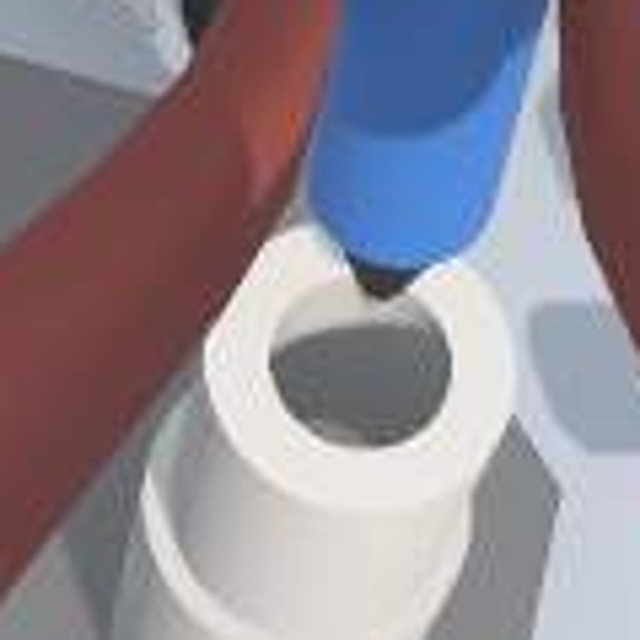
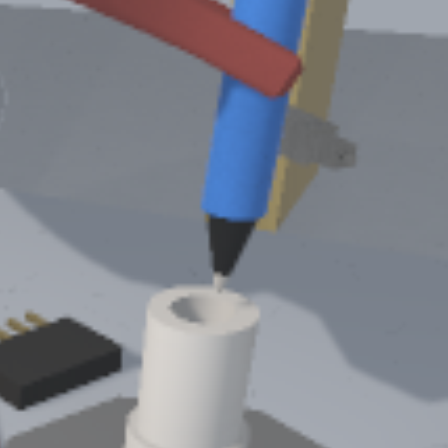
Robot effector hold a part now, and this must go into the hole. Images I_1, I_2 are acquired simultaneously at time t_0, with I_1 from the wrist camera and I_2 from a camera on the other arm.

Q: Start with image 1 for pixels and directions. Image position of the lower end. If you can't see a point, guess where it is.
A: [375, 304]

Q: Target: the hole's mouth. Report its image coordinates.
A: [361, 361]

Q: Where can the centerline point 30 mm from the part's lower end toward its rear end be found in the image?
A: [421, 89]

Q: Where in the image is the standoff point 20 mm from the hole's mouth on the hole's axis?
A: [404, 246]

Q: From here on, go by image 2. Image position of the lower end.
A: [218, 292]

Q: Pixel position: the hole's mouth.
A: [202, 309]

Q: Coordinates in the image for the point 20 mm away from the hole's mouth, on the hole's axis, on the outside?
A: [214, 220]

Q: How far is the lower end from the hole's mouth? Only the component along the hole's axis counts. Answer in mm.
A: 4 mm

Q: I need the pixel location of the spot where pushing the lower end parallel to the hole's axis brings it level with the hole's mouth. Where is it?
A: [216, 309]

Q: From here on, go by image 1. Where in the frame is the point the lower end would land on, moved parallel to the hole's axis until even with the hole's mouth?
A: [367, 327]

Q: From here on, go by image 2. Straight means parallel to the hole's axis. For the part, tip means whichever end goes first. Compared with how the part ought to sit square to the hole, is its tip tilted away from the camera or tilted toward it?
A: Toward it

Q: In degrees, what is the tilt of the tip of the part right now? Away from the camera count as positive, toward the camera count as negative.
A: -4°

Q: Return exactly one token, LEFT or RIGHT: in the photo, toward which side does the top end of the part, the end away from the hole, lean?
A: RIGHT

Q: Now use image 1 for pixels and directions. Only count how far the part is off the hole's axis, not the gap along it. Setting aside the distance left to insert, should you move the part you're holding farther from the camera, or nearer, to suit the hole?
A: Nearer

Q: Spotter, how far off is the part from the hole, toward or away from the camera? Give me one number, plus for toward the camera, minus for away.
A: -3 mm
